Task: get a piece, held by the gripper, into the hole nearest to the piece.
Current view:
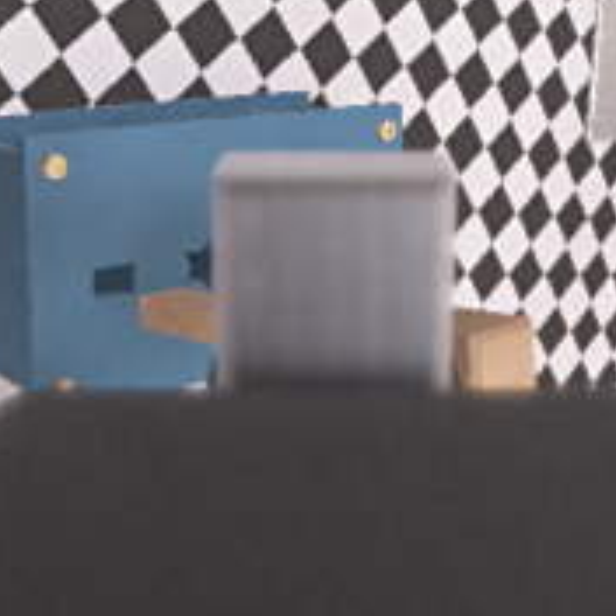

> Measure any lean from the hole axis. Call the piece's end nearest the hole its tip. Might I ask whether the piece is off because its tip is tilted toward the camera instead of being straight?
No
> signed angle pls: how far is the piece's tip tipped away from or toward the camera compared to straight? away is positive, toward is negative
+3.1°
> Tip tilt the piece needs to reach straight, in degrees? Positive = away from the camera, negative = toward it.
-3.1°
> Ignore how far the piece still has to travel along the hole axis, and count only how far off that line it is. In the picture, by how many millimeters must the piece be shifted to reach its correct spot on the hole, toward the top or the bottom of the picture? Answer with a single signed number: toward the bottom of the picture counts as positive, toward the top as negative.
-1.3 mm
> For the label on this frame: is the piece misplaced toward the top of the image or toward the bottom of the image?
Bottom
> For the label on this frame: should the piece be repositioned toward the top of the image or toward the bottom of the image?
Top
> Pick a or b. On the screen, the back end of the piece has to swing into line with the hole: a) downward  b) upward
a
